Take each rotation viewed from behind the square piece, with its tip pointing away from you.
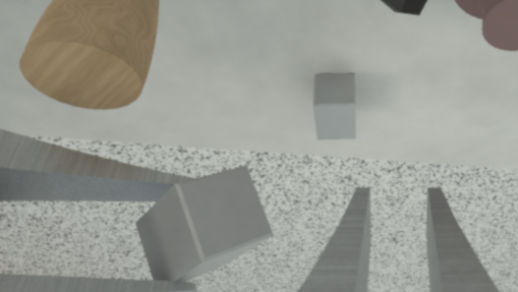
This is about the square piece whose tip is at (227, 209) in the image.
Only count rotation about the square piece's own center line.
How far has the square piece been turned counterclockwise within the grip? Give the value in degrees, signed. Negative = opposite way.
-30.1
